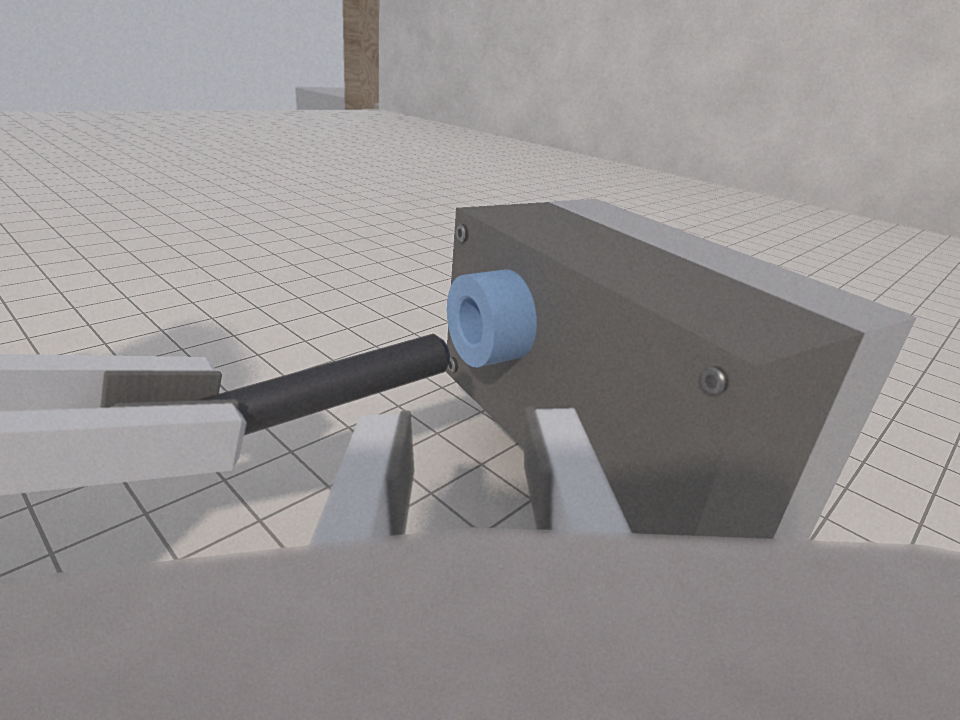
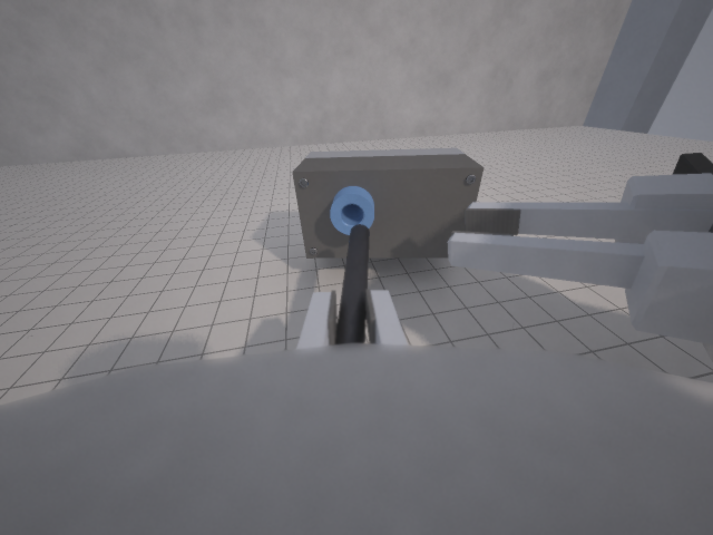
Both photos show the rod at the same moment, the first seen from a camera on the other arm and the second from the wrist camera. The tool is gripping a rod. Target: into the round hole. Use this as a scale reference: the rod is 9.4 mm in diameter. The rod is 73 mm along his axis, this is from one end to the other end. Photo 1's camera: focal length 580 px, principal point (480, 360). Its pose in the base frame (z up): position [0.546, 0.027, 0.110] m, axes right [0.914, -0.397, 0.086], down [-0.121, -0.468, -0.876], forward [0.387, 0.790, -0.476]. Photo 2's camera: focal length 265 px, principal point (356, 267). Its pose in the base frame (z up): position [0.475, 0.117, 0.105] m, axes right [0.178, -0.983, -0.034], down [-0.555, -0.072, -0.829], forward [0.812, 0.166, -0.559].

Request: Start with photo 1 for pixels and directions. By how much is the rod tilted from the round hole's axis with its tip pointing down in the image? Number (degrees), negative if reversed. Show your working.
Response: Tip at (444, 351)
30 mm back along its center line: (317, 389)
If it were straight, that would be at (316, 376)
The difference has a component of 12.9 px down in the image
At about 4.76 px/mm, that's 12.9 / 4.76 = 2.7 mm
Its tail end leans asin(2.7 / 30) = 5° that way, so its tip points up in the image
=> -5

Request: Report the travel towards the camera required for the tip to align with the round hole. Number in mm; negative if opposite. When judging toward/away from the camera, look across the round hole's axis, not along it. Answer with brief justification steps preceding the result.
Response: Photo 1: tip at (444, 351), round hole at (468, 321)
Photo 2: tip at (360, 230), round hole at (352, 215)
Let g be the gap along the axis, d the offset away from photo 1's camera, and s the offset downward in photo 1
s ≈ 5.9 mm
In photo 1 it looks 6.9 mm out along the axis: 0.88 g + 0.48 d - 0.01 s = 6.9
In photo 2 it looks 5.0 mm across the axis (right is positive): -0.76 d + 0.65 s = 5.0
Solving: g = 8.7 mm, d = -1.5 mm
=> -1.5

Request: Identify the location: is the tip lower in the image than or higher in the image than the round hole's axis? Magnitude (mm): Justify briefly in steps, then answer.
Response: Tip at (444, 351), round hole at (468, 321)
Gap along the axis ≈ 8.8 mm
Pushed straight in, it lands at (476, 344)
Its miss has a component of 24.3 px down in the image
Scale that way ≈ 4.14 px/mm
Offset = 24.3 / 4.14 = 5.9 mm
=> Lower, 5.9 mm

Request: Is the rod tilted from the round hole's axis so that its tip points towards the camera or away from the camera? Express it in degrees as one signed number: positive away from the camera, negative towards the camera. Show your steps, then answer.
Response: Tip at (444, 351)
30 mm back along its center line: (317, 389)
If it were straight, that would be at (316, 376)
The difference has a component of 2.6 px away from the camera
At about 1.16 px/mm, that's 2.6 / 1.16 = 2.2 mm
Its tail end leans asin(2.2 / 30) = 4° that way, so its tip points towards the camera
=> -4

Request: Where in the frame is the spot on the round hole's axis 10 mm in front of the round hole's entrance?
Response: (431, 328)

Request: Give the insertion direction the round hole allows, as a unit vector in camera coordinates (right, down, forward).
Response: [0.85, -0.18, 0.49]

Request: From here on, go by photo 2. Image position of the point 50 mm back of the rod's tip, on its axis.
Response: (352, 309)

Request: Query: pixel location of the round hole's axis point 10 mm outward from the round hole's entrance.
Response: (350, 223)

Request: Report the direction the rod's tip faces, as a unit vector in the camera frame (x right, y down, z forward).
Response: [0.06, -0.65, 0.76]

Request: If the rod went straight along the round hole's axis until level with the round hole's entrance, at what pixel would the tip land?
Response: (360, 223)

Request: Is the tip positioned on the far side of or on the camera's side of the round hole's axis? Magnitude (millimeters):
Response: Far side, 3.7 mm

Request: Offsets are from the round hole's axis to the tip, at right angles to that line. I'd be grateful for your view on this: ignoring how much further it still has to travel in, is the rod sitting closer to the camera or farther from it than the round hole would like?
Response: farther
